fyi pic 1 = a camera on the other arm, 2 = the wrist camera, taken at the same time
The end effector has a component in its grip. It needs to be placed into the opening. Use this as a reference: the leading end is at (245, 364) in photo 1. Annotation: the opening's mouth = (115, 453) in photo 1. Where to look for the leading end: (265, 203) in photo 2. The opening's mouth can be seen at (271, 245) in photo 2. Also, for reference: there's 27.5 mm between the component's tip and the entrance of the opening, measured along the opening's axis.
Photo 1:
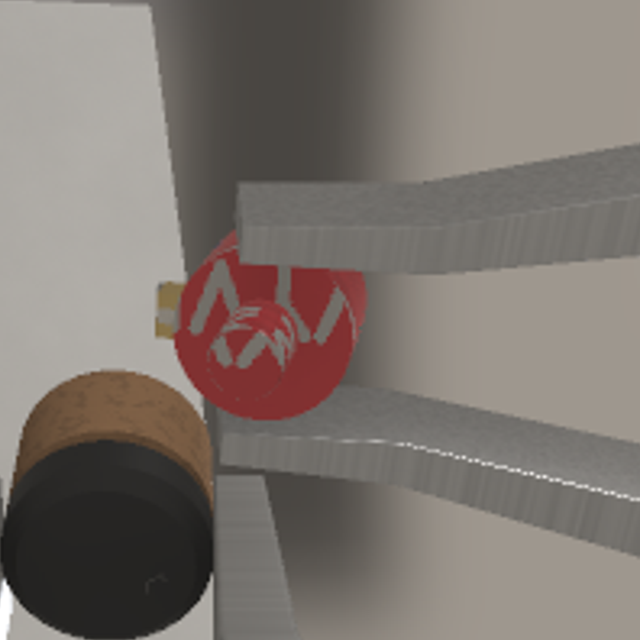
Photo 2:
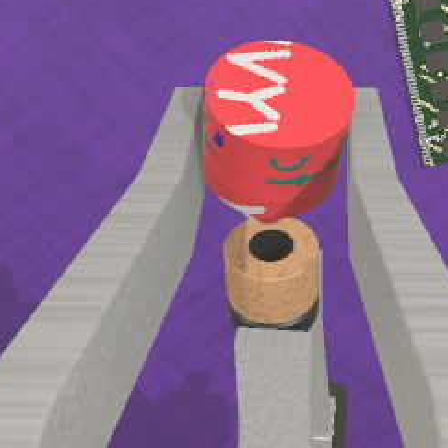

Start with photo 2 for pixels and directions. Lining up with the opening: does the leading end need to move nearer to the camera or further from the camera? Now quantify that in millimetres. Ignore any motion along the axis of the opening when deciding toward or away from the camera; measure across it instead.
16.9 mm further
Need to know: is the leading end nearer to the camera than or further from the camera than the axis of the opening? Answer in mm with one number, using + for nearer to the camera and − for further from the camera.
16.9
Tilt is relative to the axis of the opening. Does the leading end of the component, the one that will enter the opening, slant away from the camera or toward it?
away
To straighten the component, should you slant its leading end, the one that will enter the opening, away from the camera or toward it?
toward
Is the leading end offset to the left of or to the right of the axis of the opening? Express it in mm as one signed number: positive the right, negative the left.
-0.9
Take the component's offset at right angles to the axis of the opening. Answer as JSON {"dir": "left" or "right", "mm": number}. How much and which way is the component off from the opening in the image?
{"dir": "left", "mm": 0.9}
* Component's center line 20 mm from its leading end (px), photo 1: (268, 323)
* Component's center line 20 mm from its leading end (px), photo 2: (273, 141)
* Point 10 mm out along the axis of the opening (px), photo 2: (269, 214)
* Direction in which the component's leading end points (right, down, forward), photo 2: [-0.13, 0.68, 0.72]
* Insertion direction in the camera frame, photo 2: [0.00, 0.83, 0.55]
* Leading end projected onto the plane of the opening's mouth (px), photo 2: (269, 296)
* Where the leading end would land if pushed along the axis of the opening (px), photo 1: (252, 466)
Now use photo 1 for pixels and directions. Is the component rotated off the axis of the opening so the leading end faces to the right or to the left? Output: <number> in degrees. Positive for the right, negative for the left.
-12
